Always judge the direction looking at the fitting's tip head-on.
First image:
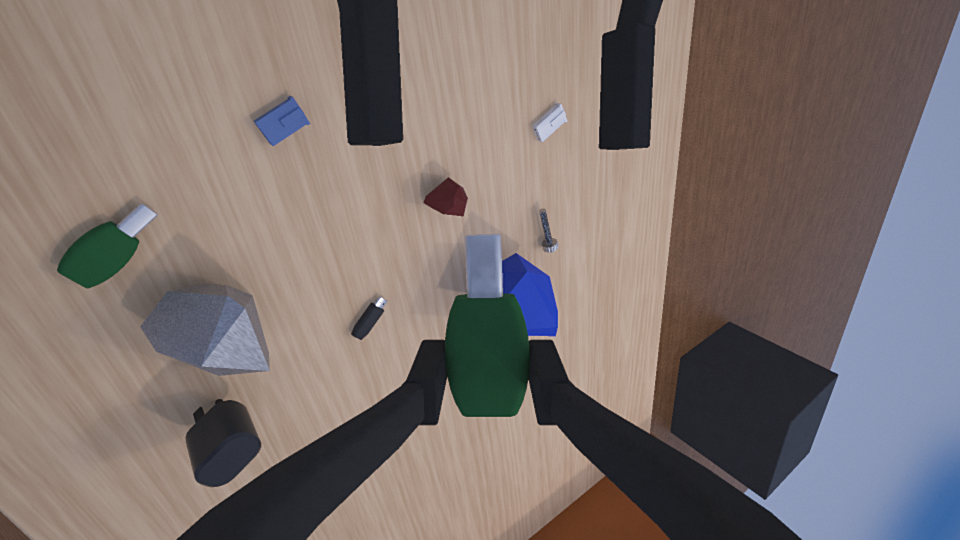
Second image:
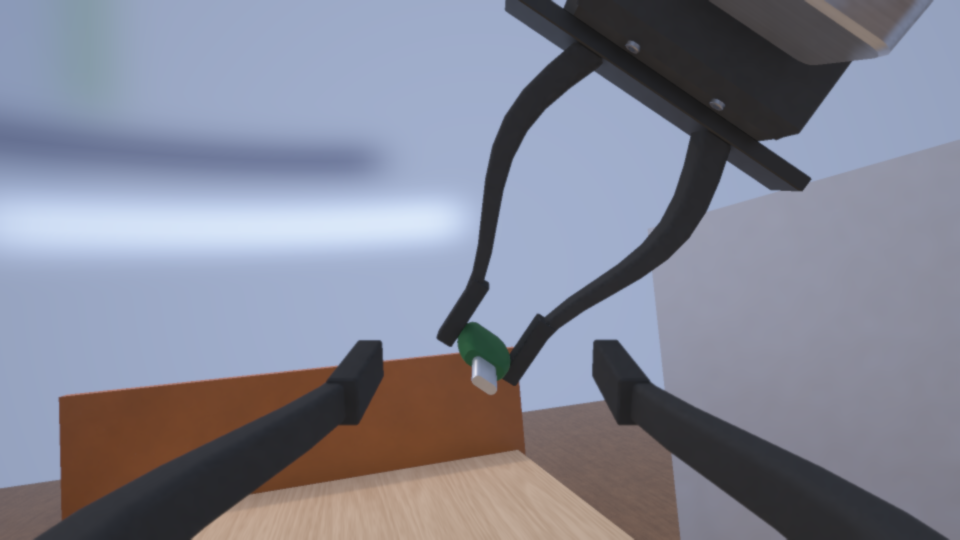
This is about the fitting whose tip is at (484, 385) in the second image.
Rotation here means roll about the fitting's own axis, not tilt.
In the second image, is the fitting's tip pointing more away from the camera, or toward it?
Toward
